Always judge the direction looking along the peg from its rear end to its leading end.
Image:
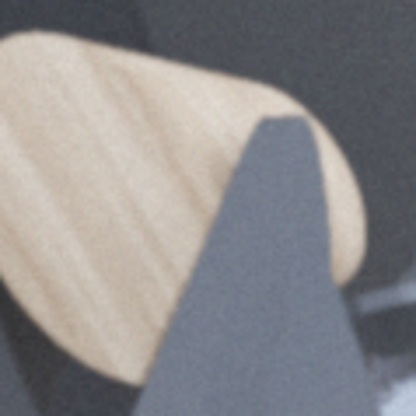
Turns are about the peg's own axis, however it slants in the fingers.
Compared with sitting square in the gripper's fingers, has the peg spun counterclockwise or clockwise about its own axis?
counterclockwise

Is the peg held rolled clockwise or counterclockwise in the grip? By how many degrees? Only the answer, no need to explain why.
counterclockwise, 30.4 degrees
